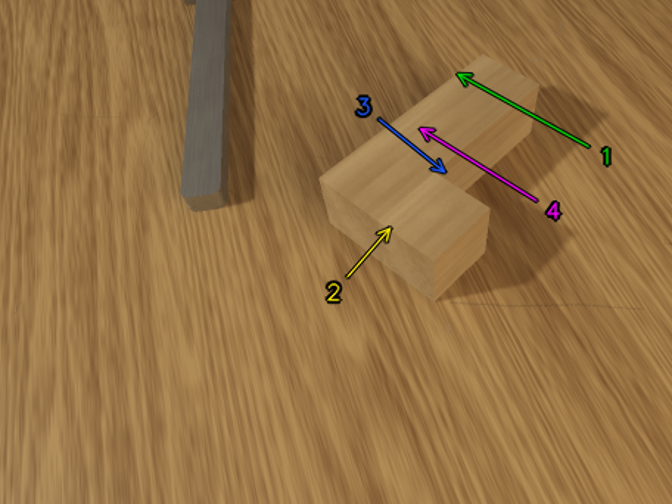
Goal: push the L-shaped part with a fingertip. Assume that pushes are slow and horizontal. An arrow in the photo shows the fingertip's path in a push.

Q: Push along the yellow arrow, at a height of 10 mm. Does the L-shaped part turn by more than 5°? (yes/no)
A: no
